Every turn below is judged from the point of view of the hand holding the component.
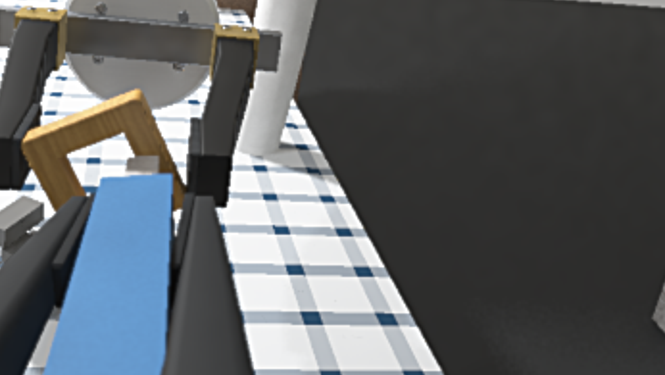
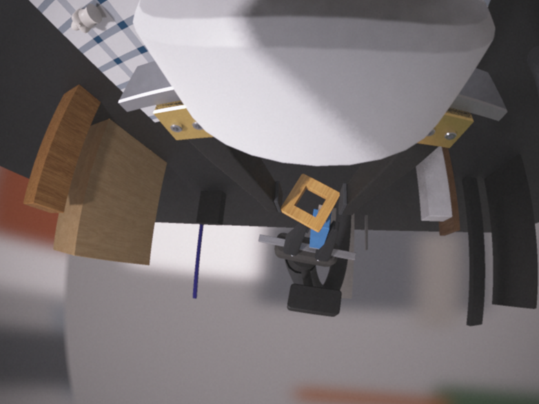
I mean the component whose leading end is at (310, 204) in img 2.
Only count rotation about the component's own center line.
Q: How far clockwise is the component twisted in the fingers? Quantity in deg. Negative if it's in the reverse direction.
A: 28

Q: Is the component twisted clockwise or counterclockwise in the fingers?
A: clockwise
